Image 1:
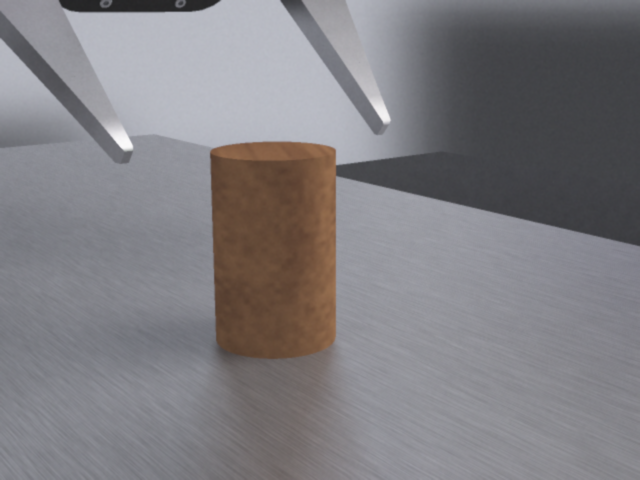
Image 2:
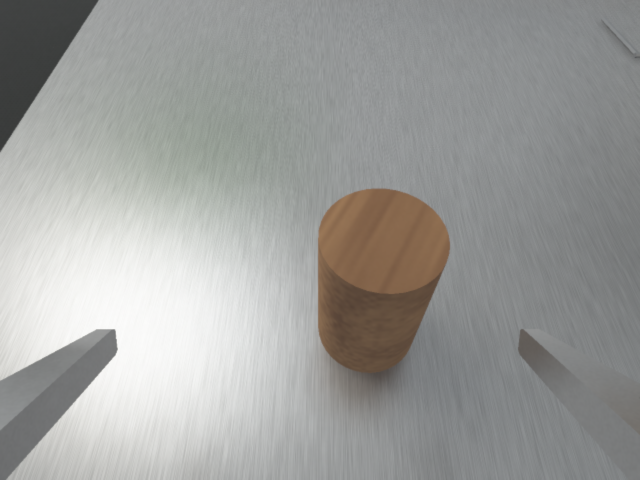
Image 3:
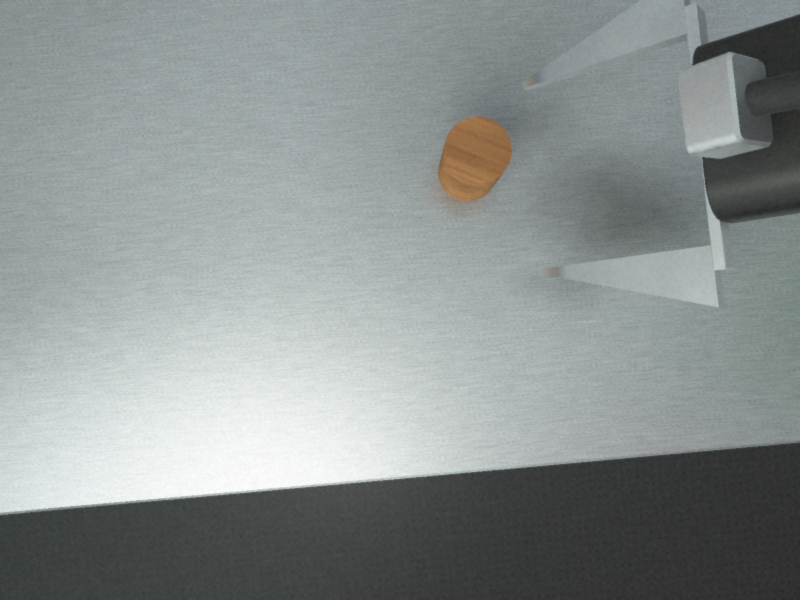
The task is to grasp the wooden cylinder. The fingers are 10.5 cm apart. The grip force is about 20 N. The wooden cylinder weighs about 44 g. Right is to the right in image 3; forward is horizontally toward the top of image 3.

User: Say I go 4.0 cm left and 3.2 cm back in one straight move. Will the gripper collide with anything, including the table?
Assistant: Yes.
